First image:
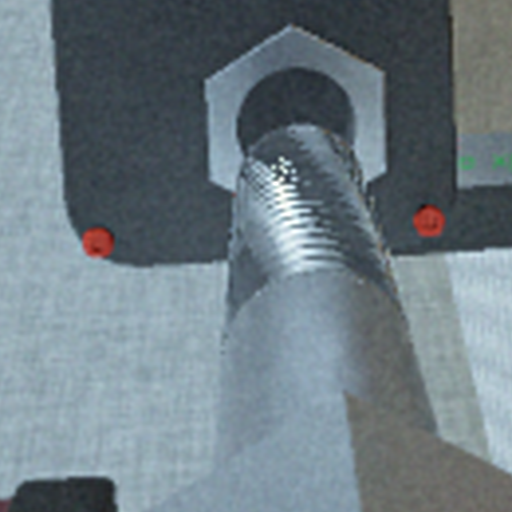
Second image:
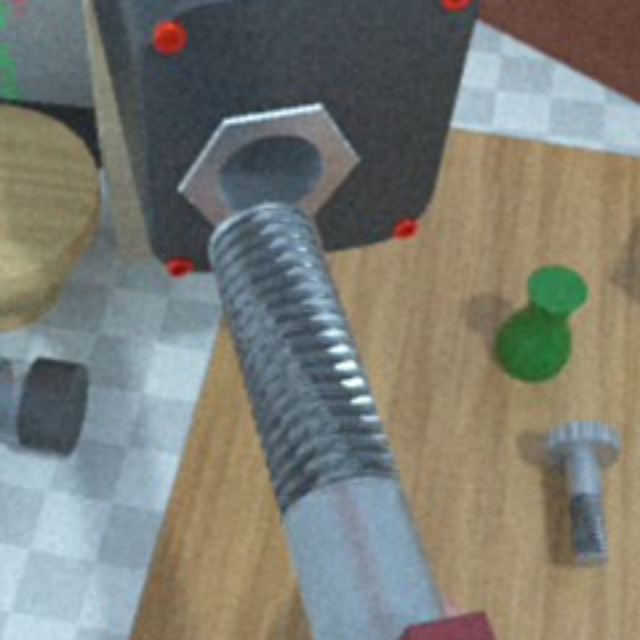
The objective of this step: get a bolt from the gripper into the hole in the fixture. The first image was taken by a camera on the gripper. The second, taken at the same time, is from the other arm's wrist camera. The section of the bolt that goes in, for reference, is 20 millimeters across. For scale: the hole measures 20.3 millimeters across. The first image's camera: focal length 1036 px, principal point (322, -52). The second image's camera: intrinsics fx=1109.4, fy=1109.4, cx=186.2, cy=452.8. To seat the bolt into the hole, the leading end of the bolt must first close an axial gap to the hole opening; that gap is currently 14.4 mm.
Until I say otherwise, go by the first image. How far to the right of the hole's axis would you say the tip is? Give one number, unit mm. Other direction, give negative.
-0.6
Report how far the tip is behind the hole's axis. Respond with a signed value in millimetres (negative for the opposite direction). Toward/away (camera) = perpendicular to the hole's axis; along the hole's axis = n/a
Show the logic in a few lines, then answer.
The first image: tip at (299, 184), hole at (296, 127)
The second image: tip at (260, 237), hole at (269, 176)
Let g be the gap along the axis, d the offset away from the first image's camera, and s the offset to the right in the first image
s ≈ -0.6 mm
In the first image it looks 8.7 mm out along the axis: 0.26 g + 0.96 d + 0.01 s = 8.7
In the second image it looks 9.6 mm out along the axis: 0.74 g - 0.13 d + 0.66 s = 9.6
Solving: g = 14.4 mm, d = 5.2 mm
=> 5.2
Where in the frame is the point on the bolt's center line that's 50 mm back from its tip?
(315, 335)
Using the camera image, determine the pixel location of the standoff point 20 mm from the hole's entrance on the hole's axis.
(301, 162)
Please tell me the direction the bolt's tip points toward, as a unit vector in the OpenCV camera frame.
[-0.06, -0.09, 0.99]
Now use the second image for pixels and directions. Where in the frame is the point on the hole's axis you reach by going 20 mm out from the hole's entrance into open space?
(296, 258)
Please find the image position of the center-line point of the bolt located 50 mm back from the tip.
(334, 478)
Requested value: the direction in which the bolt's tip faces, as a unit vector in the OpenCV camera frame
[-0.20, -0.85, 0.50]
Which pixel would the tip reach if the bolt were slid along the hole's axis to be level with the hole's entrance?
(242, 179)
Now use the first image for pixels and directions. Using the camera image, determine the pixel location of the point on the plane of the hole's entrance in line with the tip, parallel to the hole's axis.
(296, 156)
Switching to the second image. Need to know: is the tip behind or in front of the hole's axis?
in front
